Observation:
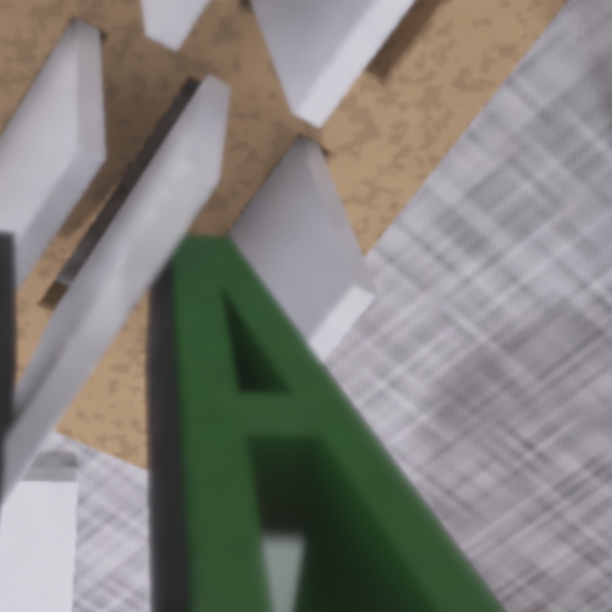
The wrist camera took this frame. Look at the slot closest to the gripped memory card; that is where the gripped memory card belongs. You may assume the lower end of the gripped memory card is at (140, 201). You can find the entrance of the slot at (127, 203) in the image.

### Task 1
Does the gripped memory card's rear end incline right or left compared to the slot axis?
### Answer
Left
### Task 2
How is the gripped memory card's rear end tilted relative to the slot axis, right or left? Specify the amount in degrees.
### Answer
Left, 7°
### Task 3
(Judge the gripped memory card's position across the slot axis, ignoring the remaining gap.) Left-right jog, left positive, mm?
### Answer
1.1 mm
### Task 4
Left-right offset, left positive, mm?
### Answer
-1.1 mm
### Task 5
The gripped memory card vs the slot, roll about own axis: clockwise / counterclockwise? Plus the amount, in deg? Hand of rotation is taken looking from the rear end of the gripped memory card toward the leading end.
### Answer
Clockwise, 1°
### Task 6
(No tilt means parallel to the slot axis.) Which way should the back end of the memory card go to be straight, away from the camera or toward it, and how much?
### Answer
Away from the camera, 18 degrees.
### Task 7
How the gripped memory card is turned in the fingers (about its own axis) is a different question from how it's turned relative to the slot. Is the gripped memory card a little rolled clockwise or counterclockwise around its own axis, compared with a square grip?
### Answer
Clockwise
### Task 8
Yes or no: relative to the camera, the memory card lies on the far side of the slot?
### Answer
No
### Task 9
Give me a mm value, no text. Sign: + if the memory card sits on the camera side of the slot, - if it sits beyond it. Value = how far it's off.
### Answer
1.6
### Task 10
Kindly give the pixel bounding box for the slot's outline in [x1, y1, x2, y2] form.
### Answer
[39, 79, 223, 317]
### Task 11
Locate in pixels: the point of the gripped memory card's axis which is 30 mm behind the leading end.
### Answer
(87, 338)
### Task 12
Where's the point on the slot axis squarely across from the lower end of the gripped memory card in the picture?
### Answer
(129, 219)
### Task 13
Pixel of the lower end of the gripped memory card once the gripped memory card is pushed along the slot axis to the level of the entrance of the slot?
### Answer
(139, 186)
